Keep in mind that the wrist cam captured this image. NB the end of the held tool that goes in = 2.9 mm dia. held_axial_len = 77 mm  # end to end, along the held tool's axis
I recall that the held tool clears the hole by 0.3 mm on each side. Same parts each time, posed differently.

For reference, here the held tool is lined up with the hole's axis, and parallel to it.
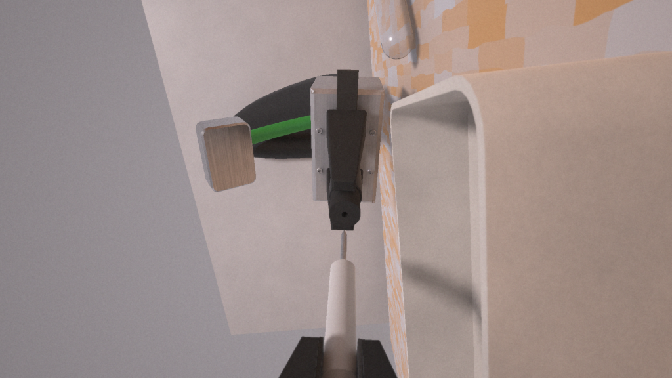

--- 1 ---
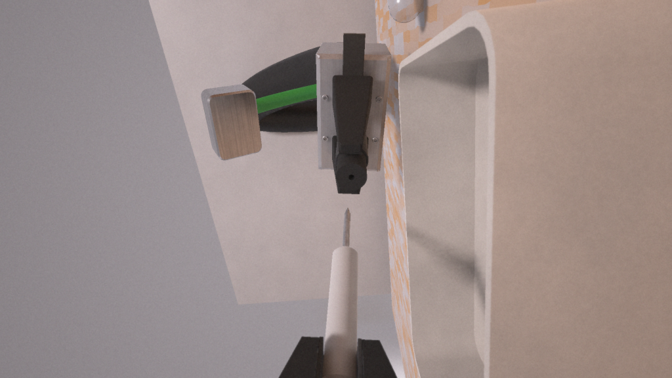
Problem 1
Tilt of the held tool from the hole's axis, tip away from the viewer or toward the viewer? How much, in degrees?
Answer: 8 deg toward
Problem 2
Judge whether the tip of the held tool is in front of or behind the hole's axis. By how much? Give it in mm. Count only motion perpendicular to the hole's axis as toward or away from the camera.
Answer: 0.3 mm behind
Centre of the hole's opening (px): (351, 177)
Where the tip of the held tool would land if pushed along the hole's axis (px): (348, 177)
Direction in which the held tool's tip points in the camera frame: [0.06, -0.65, 0.76]

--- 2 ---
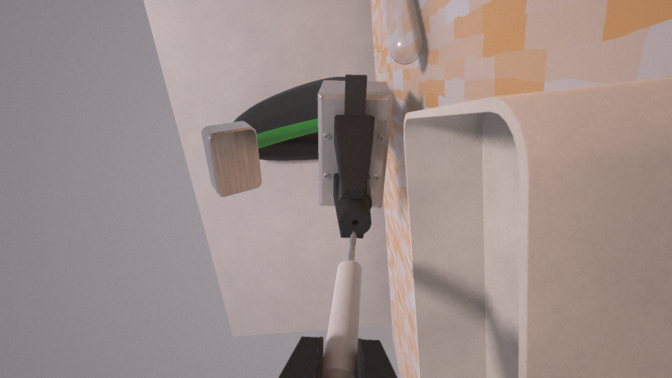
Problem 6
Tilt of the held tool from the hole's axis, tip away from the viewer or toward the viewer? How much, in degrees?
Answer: 1 deg away
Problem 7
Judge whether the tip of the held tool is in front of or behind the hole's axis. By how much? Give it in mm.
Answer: 2.6 mm in front
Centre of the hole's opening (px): (355, 222)
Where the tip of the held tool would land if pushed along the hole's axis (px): (353, 218)
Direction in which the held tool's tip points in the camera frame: [0.11, -0.46, 0.88]

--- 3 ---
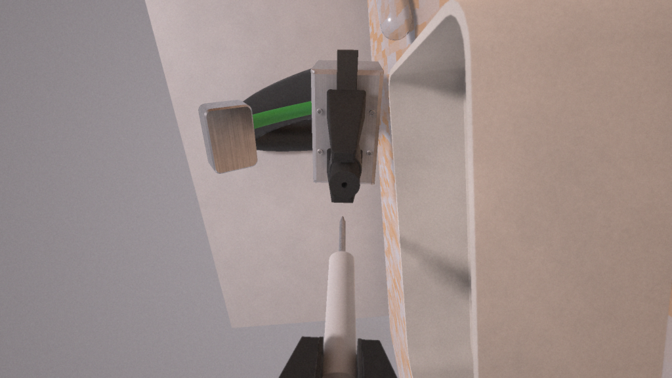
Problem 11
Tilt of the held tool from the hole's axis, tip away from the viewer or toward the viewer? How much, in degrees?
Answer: 7 deg toward
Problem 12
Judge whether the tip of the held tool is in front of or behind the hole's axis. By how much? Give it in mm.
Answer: 3.2 mm behind
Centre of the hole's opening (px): (344, 185)
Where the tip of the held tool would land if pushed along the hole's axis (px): (343, 190)
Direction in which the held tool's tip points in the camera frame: [0.03, -0.58, 0.81]

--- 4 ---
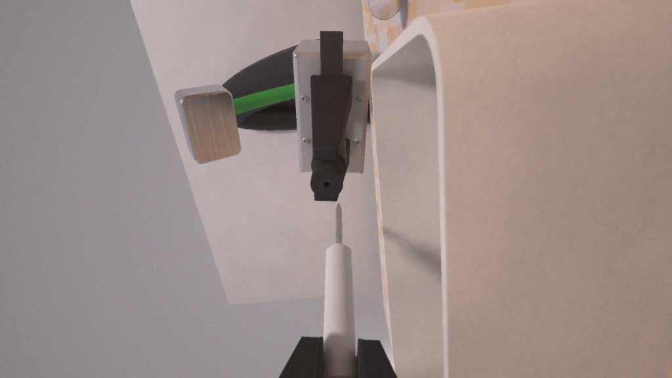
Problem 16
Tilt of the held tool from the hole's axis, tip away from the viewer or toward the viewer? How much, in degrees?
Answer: 9 deg toward
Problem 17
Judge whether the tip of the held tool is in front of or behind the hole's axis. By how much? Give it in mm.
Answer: 1.9 mm in front
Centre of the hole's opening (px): (326, 184)
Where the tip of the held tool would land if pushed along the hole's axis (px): (339, 182)
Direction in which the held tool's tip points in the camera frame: [0.00, -0.68, 0.73]

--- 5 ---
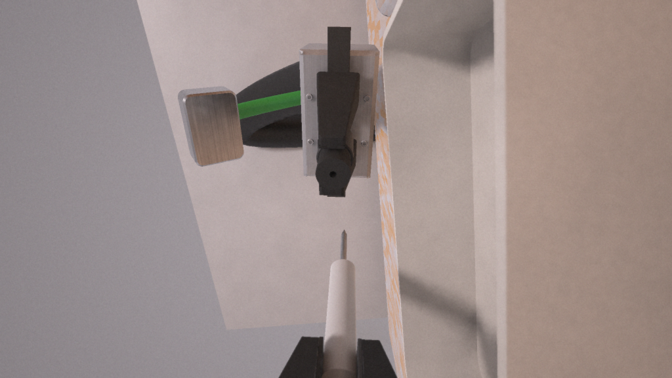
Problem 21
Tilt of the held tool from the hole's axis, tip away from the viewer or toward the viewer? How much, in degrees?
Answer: 0 deg
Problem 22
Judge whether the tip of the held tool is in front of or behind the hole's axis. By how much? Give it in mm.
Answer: 26.5 mm behind
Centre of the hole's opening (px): (333, 174)
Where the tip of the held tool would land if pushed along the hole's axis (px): (344, 220)
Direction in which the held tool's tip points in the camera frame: [0.04, -0.47, 0.88]

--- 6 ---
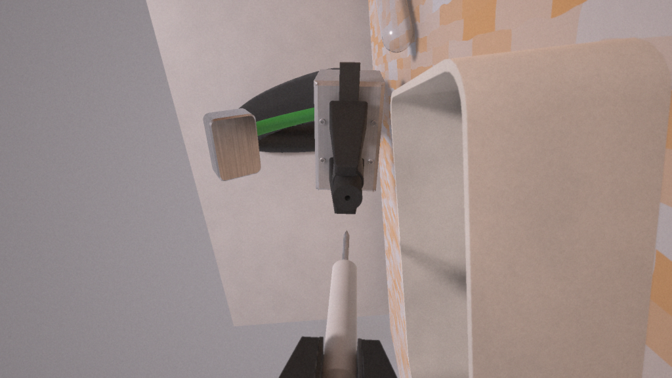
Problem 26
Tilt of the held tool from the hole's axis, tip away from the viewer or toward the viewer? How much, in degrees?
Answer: 1 deg away
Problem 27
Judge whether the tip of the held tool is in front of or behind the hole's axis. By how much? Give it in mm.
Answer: 2.3 mm behind
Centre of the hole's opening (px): (347, 198)
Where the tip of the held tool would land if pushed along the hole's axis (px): (347, 201)
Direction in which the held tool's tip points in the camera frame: [0.06, -0.47, 0.88]

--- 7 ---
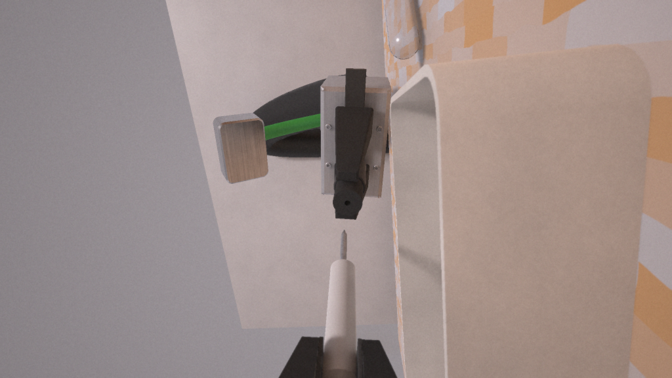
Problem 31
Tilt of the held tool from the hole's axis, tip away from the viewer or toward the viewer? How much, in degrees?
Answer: 0 deg
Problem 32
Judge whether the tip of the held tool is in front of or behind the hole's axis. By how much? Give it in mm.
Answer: 0.3 mm in front
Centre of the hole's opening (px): (347, 203)
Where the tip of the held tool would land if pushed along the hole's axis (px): (347, 202)
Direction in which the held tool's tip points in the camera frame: [0.04, -0.47, 0.88]
